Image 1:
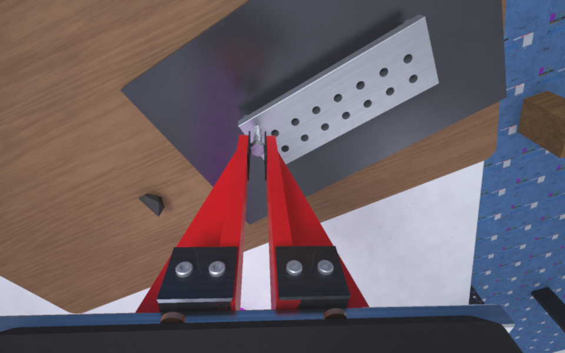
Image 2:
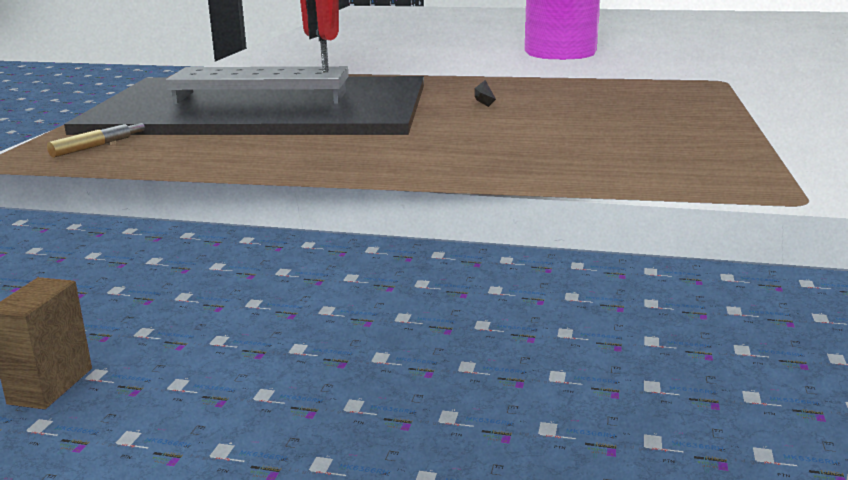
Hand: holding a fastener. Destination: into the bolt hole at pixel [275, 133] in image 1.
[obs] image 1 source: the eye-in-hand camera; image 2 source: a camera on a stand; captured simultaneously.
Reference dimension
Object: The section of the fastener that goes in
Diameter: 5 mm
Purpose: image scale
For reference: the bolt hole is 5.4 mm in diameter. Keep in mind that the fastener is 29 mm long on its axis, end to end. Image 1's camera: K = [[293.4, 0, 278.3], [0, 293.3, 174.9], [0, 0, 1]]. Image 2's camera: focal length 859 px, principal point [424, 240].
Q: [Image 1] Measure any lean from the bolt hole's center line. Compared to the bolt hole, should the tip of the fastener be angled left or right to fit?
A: Left.
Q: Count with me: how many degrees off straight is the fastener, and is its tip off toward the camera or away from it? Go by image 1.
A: 6 degrees, away from the camera.
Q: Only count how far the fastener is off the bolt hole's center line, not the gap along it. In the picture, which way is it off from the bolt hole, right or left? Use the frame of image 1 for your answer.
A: left
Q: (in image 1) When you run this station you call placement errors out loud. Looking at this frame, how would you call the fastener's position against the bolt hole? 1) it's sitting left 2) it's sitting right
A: 1
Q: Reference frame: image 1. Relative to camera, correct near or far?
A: Far
